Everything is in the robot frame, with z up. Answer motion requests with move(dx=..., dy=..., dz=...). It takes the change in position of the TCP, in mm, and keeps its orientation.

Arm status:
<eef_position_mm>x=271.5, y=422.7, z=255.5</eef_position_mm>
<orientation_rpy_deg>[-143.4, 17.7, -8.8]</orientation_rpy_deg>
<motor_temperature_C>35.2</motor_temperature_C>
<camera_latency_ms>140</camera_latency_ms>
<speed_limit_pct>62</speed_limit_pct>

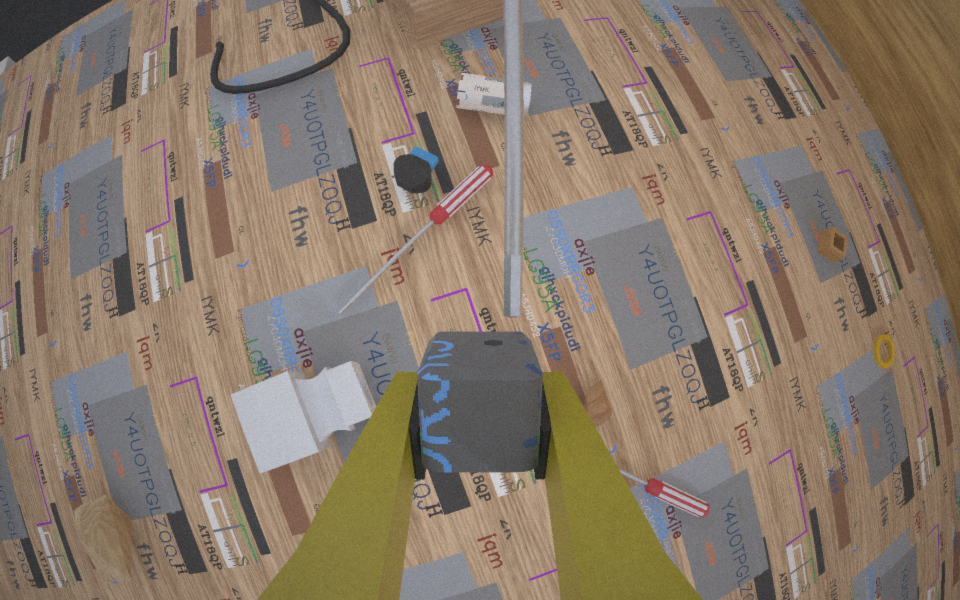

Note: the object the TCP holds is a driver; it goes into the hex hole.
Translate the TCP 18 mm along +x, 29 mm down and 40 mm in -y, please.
move(dx=18.0, dy=-40.0, dz=-29.0)
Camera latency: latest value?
140 ms
